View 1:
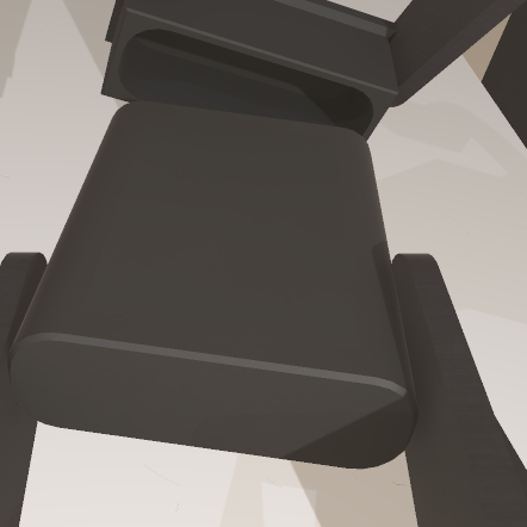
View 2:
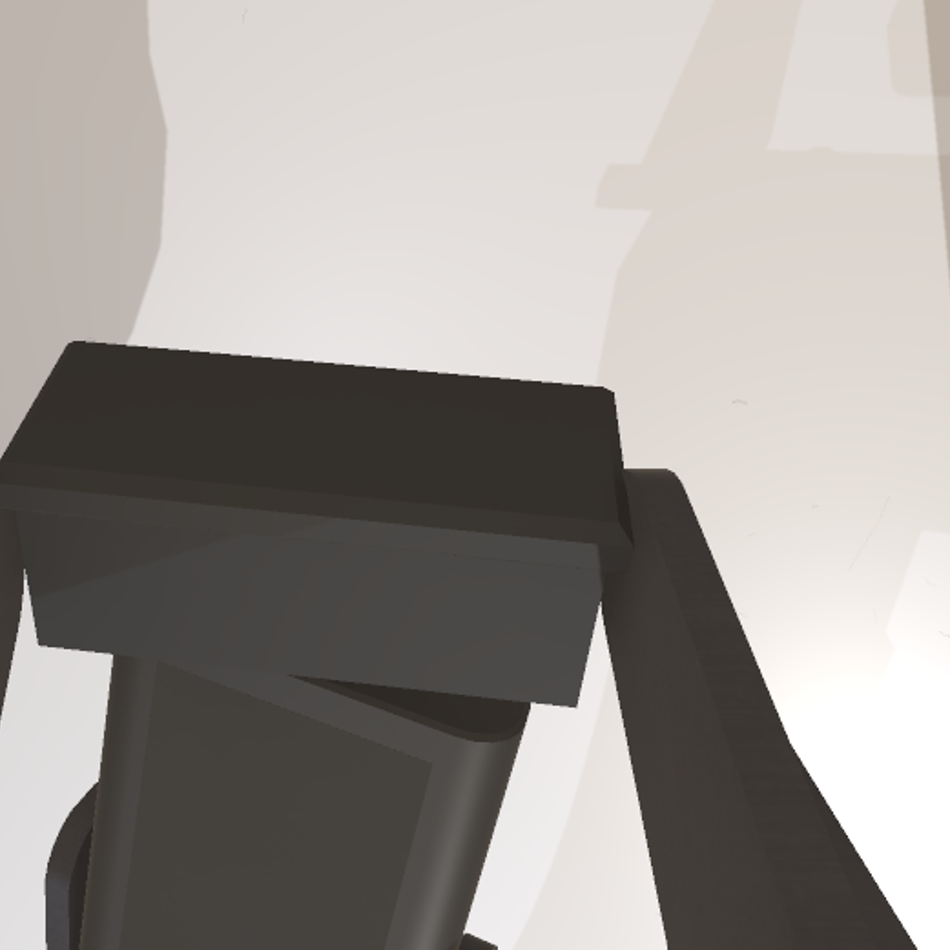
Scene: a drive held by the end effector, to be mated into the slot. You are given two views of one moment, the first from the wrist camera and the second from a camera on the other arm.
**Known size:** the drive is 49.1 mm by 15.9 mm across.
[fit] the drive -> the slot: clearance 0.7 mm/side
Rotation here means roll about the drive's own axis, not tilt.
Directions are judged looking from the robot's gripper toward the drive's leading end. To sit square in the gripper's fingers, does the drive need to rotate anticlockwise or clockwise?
Anticlockwise
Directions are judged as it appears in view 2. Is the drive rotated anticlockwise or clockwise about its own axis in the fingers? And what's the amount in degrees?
Anticlockwise, 6 deg
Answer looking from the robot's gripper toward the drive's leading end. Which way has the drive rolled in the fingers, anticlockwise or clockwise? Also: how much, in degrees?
Clockwise, 6 deg
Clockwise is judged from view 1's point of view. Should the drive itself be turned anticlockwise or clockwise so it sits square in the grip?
Anticlockwise
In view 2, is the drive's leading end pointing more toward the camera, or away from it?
Toward
